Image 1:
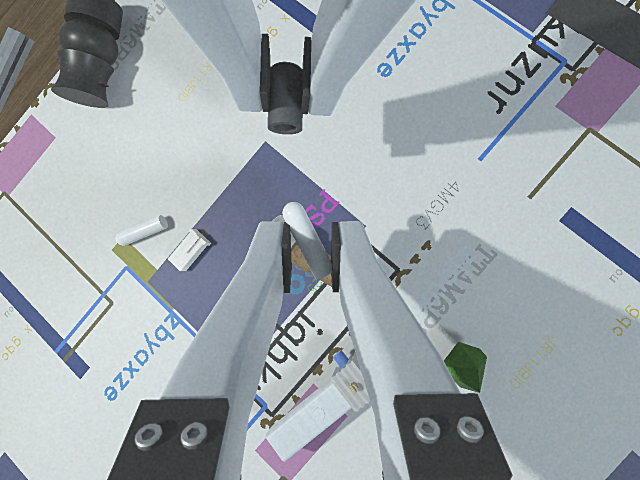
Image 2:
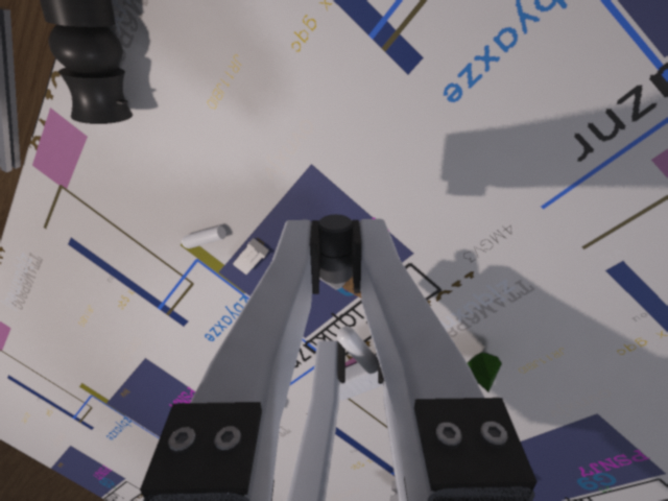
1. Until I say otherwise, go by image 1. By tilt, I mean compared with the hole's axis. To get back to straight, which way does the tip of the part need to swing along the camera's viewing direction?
Away from the camera
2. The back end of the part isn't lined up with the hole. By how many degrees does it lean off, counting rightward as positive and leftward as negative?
+29°
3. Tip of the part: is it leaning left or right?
Left.
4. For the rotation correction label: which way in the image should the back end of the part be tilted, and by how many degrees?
Left, 29°
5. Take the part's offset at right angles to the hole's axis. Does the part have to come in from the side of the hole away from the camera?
No
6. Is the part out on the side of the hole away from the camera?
No
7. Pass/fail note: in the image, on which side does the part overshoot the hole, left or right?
Right
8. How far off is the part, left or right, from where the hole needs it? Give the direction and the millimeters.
2.2 mm right
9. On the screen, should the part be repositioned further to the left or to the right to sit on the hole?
It should be repositioned further to the left.
